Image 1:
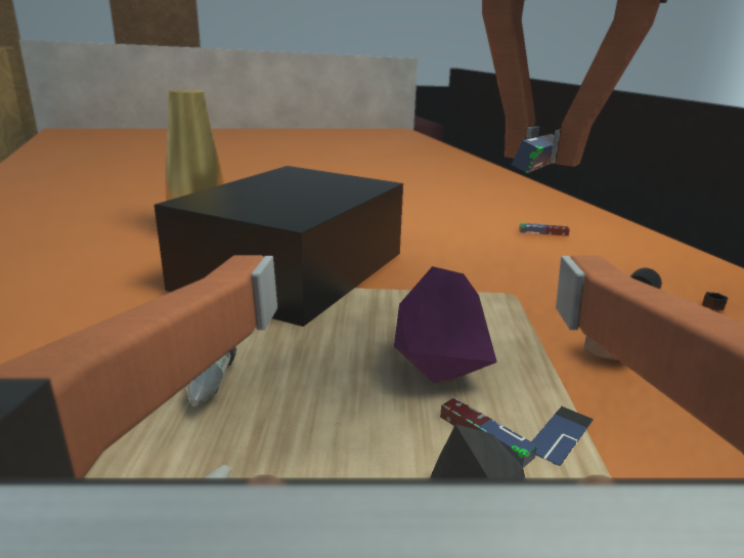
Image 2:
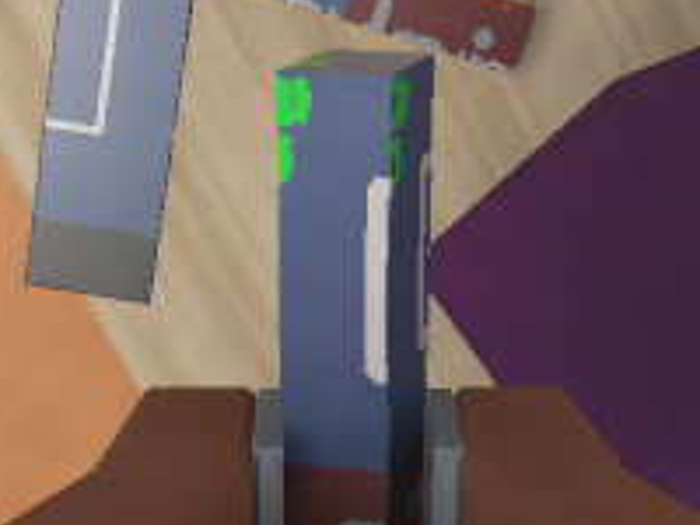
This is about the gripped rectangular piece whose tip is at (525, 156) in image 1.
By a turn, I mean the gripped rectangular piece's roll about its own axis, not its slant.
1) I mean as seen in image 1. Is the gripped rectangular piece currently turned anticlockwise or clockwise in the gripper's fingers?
clockwise
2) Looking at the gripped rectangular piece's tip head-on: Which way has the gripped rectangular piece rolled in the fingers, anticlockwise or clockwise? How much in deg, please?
clockwise, 18°
